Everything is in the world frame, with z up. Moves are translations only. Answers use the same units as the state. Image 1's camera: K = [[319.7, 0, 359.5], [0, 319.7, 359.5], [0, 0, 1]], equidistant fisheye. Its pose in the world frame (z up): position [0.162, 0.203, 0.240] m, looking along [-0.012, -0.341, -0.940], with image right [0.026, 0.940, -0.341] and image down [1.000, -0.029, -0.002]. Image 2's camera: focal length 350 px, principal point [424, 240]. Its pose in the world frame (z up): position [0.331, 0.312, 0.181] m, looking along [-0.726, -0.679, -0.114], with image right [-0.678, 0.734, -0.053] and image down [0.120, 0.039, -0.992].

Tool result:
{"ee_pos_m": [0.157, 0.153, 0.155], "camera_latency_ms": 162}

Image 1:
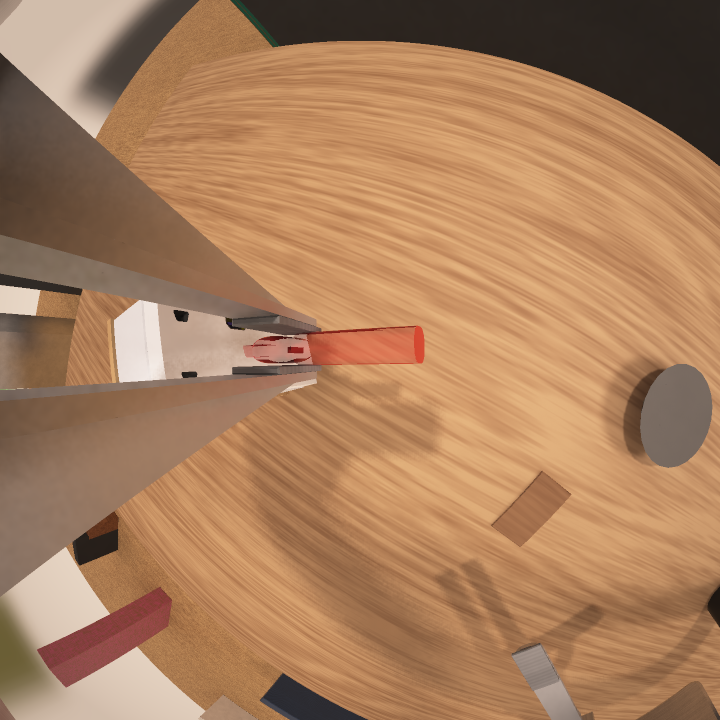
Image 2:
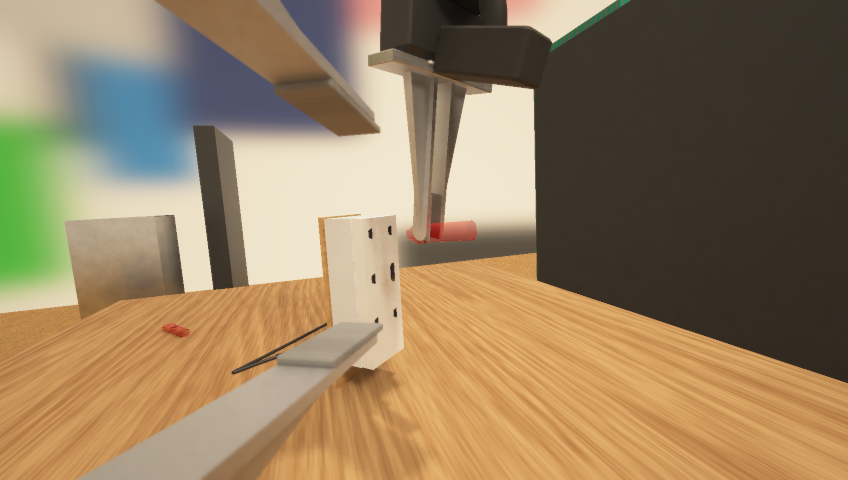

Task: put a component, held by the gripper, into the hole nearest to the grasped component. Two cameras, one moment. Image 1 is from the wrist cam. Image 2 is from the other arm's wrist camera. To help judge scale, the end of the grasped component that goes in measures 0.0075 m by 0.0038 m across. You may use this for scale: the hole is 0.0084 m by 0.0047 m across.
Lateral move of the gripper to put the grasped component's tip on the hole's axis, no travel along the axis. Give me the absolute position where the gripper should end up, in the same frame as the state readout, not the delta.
[0.158, 0.153, 0.155]
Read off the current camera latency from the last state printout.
162 ms
